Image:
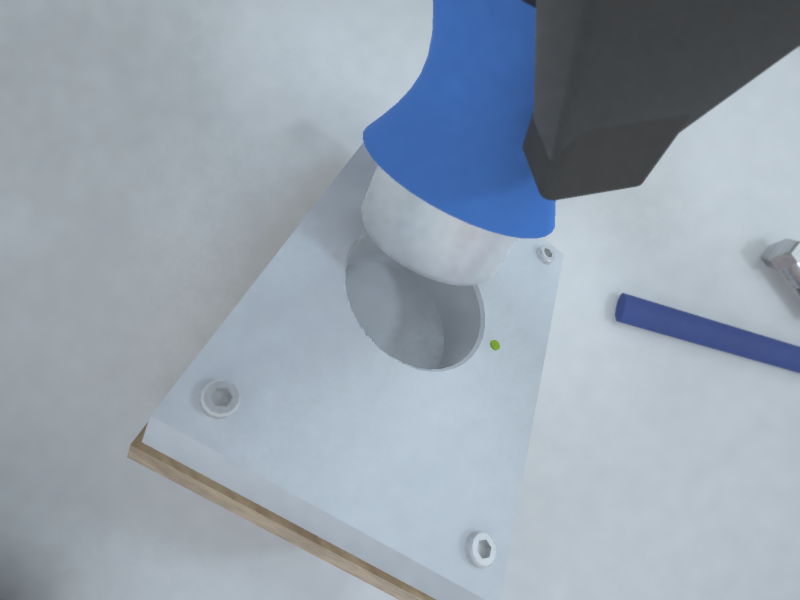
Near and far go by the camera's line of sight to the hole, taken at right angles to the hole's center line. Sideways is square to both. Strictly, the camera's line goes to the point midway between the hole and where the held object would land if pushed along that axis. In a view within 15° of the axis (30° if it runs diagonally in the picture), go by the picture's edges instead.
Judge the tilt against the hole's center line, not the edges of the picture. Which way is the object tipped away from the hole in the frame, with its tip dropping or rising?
dropping
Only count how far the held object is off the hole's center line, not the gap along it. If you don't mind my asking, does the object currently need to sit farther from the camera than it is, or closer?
closer
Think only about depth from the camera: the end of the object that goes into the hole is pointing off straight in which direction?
Toward the camera
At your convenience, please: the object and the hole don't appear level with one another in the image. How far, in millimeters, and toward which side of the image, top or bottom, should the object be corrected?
Toward the bottom, 6 mm
